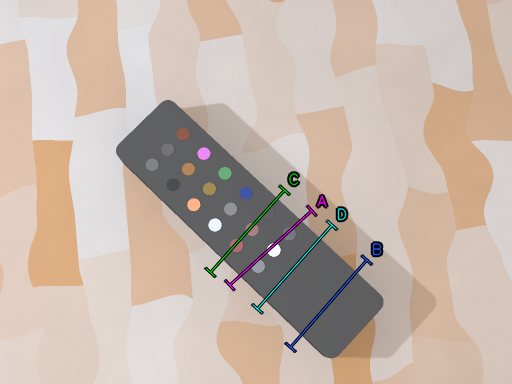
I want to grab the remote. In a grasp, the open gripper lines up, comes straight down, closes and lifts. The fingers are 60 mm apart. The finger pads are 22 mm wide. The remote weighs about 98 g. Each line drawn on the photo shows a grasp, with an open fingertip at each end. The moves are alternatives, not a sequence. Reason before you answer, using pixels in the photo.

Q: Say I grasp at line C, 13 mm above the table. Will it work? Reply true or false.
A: Open fingertips: [210, 272] and [284, 190]
Way in: clear.
The fingers overlap it by 4 mm from their tips.
Width at the pads: 43 mm
Once gripped, the pads press on it head-on.
Weight: about 98 g
Center of mass: [247, 226], 3 mm horizontally from the middle of where it's gripped
The pads can hold that.
Answer: true

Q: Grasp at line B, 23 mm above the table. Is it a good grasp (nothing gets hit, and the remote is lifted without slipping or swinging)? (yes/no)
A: Open fingertips: [290, 347] and [366, 260]
Way in: clear.
Between the pads: nothing. They close 5 mm short of it.
Answer: no
